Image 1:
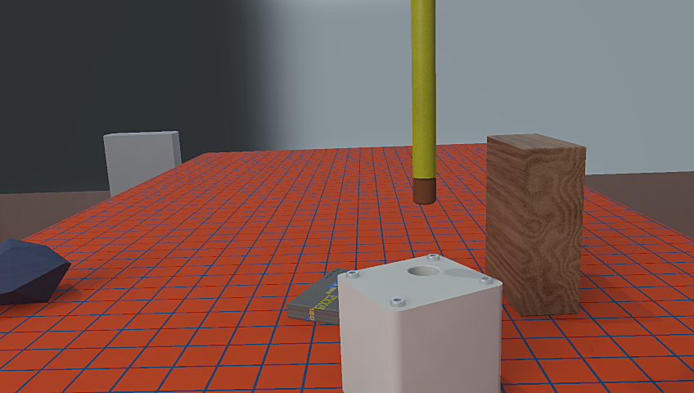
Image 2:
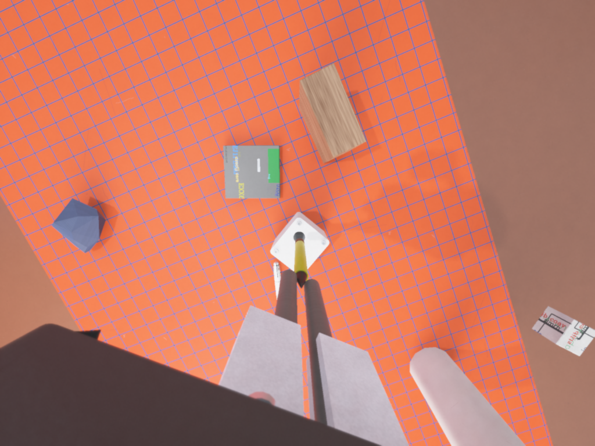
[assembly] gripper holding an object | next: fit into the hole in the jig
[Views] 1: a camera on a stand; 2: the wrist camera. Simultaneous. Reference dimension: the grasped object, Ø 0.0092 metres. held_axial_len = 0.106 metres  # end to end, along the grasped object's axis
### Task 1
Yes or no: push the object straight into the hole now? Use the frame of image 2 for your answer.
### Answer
Yes. It's lined up and straight, so guide it straight in.
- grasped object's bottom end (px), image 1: [424, 202]
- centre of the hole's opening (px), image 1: [423, 270]
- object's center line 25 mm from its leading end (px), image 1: [424, 140]
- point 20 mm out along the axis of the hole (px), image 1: [423, 222]
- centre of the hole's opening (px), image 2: [299, 237]
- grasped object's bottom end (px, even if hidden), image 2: [299, 242]
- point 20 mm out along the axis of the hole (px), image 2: [299, 241]
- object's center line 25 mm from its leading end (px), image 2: [300, 249]
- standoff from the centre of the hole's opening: 27.9 mm
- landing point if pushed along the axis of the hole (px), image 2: [299, 236]
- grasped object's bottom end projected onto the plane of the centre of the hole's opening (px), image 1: [425, 269]

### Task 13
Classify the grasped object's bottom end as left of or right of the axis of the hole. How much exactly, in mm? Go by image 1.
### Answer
0.6 mm right
